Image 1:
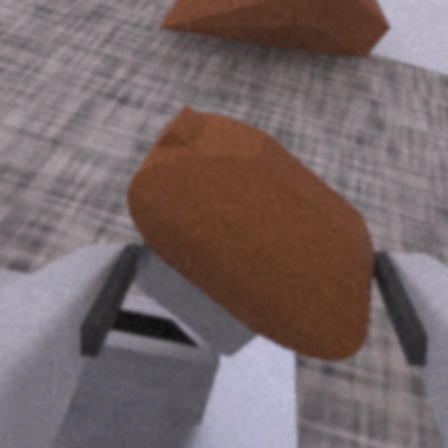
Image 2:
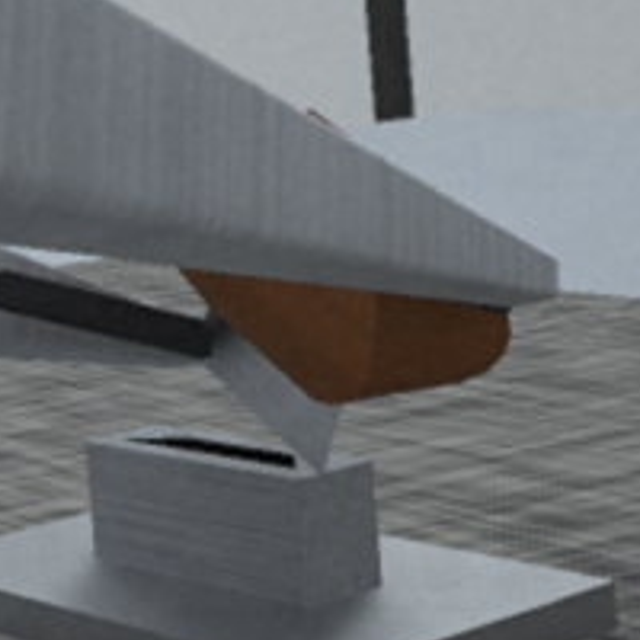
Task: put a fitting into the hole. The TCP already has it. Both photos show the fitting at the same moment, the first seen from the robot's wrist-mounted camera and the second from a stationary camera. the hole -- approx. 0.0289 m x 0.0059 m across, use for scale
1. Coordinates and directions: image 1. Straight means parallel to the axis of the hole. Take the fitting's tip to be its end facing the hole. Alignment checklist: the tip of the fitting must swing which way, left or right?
right

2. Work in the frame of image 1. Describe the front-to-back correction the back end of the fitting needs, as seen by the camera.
Leaning away from the camera

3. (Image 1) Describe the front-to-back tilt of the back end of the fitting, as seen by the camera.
Leaning toward the camera

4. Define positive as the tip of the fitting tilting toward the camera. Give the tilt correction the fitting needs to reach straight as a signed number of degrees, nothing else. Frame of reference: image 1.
4

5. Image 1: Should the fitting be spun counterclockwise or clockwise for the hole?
Counterclockwise

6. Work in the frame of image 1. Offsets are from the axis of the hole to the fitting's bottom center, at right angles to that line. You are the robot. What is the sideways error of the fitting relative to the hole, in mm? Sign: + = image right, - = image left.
+8.7 mm
